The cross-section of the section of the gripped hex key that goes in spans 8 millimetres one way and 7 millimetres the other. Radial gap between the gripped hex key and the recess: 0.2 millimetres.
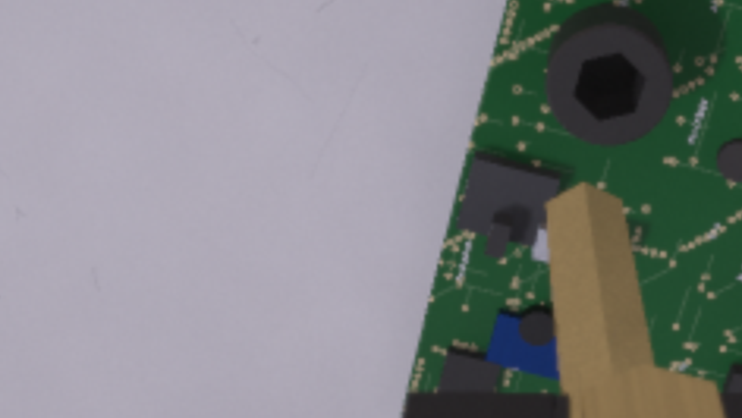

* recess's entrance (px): [609, 86]
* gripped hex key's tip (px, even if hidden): [583, 217]
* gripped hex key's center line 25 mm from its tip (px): [606, 376]
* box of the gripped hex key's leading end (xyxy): [551, 186, 616, 248]
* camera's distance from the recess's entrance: 15.0 cm
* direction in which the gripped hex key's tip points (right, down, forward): [-0.10, -0.52, 0.85]
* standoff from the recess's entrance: 31.0 mm
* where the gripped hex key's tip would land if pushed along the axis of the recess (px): [583, 114]
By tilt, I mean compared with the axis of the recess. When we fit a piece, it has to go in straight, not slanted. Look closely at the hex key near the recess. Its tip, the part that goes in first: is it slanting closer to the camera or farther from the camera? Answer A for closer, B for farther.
A
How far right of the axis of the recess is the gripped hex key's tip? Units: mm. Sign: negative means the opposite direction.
-3.1
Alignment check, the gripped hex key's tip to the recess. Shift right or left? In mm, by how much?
right, 3.1 mm
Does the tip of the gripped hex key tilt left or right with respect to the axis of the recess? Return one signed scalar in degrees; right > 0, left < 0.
-3
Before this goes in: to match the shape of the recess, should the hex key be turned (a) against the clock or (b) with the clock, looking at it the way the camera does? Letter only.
b
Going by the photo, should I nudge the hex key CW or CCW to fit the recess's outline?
Nudge it 16° CW.
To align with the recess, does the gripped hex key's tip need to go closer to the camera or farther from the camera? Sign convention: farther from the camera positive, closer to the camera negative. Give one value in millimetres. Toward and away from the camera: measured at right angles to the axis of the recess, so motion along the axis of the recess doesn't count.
-3.2
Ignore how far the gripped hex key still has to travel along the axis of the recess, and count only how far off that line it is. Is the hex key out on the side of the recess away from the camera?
Yes
